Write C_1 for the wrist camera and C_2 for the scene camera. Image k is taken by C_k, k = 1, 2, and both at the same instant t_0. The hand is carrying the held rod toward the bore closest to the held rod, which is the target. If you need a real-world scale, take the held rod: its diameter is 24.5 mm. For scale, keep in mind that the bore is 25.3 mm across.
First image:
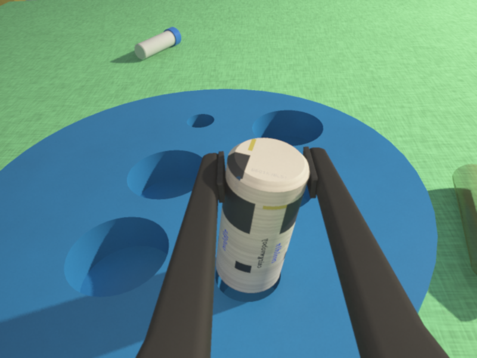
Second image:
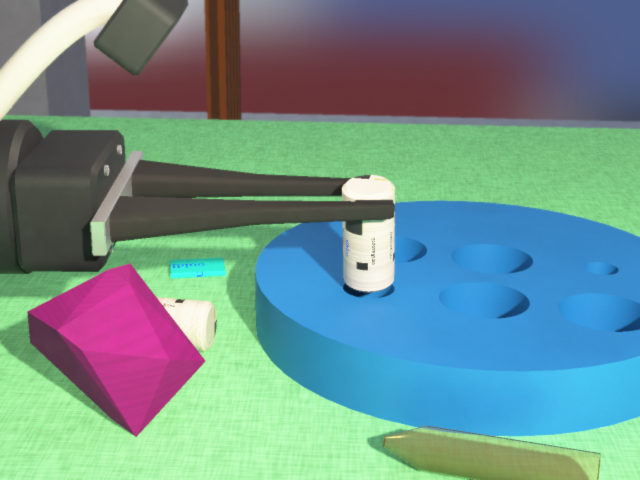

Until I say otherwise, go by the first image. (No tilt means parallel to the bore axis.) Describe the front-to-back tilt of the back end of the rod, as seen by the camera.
Leaning toward the camera
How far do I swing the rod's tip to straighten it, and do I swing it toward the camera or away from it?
3°, toward the camera
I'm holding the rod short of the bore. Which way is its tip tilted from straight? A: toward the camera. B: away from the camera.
B
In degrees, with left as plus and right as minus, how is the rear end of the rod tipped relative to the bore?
-9°
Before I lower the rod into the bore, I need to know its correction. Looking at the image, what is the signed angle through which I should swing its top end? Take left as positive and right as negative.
9°
